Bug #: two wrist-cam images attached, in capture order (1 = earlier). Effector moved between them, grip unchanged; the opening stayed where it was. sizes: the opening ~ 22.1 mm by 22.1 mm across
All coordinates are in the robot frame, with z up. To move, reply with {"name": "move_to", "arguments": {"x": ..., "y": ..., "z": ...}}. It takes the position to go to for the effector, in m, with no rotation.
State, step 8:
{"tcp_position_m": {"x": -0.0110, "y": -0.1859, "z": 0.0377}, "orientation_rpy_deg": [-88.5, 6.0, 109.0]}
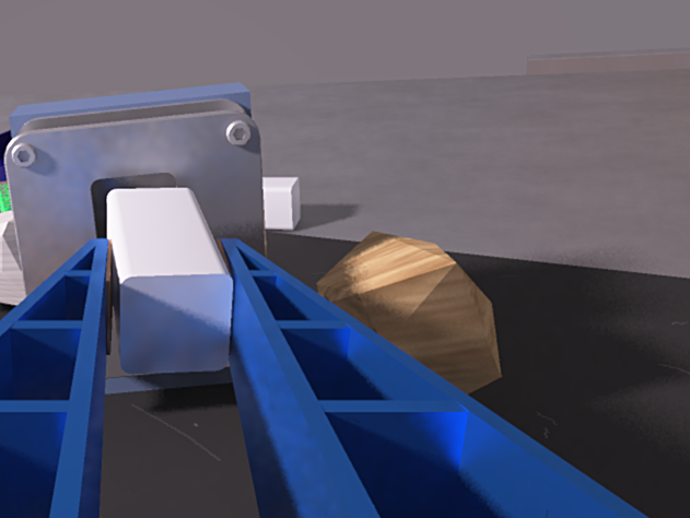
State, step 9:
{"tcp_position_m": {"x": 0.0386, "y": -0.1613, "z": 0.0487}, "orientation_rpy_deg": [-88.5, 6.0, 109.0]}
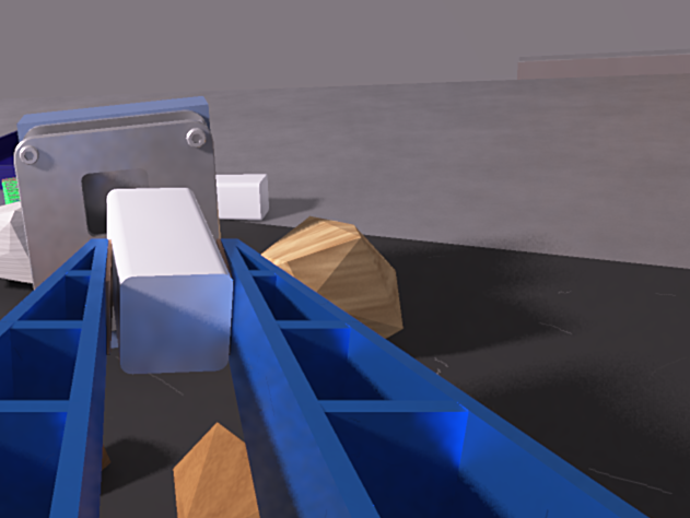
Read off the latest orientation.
[-88.5, 6.0, 109.0]
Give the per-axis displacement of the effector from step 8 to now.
{"x": 0.0496, "y": 0.0246, "z": 0.0110}
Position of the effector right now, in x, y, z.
{"x": 0.0386, "y": -0.1613, "z": 0.0487}
